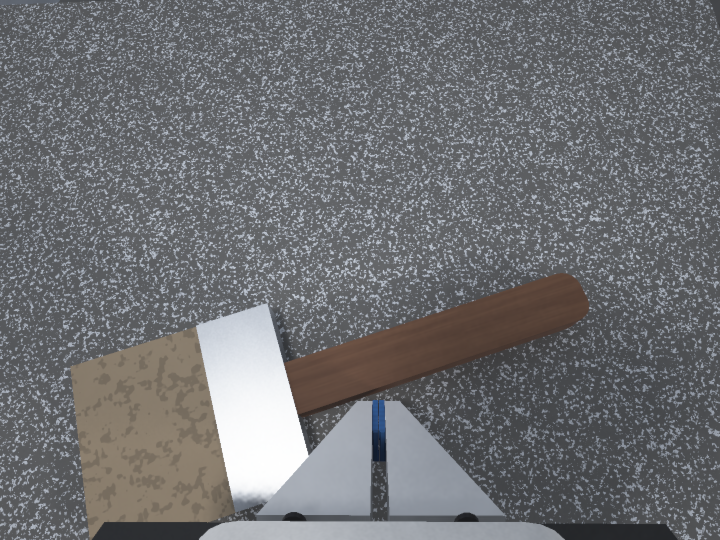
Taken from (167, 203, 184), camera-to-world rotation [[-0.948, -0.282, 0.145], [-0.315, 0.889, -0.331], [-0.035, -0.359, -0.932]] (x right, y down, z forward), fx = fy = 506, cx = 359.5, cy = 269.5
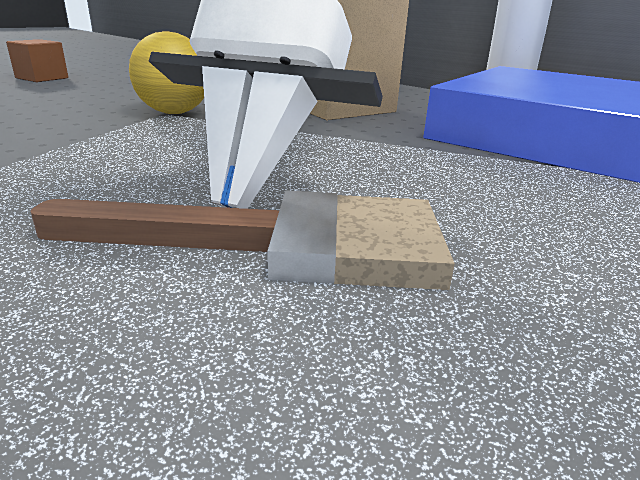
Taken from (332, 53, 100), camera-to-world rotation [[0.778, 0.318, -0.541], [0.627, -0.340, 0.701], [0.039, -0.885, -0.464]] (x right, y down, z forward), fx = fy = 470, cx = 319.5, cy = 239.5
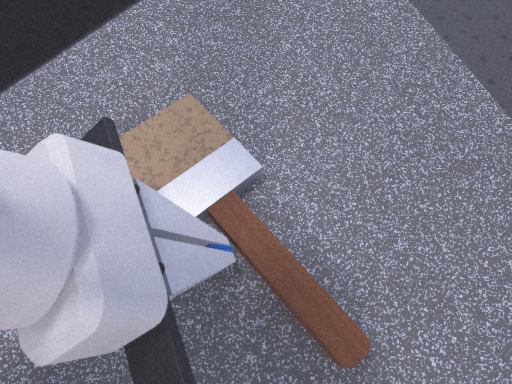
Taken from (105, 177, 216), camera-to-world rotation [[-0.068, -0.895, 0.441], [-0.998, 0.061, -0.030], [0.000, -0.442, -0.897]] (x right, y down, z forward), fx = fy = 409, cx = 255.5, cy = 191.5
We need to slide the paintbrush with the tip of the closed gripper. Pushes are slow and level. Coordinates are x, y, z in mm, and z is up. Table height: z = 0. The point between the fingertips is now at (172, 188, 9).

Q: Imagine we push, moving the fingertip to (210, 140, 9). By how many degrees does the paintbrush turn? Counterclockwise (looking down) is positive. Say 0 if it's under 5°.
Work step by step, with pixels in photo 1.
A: The push goes from (378, 413) to (321, 255).
In photo 1, it goes mostly up.
The center of mass is at (280, 395).
The push's line passes right of the center of mass.
Pushing up, right of the center of mass, turns it counterclockwise.
Answer: 39

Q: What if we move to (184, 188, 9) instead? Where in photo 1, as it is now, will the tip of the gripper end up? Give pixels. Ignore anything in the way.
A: (344, 399)
